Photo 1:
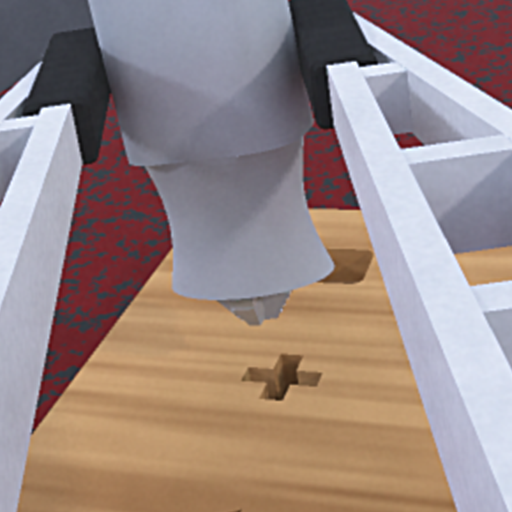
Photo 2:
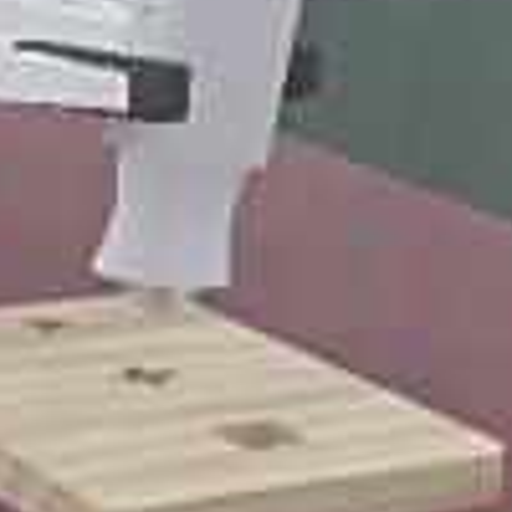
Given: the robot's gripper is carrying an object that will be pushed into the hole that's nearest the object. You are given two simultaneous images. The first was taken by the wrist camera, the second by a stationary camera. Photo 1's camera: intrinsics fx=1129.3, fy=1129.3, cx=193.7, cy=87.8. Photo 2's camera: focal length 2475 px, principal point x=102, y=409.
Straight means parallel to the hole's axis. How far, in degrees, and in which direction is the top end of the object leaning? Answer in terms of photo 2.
8° to the right
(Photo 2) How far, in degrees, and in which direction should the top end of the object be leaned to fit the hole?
8° to the left
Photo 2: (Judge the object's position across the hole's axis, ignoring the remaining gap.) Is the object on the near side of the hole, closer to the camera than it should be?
No
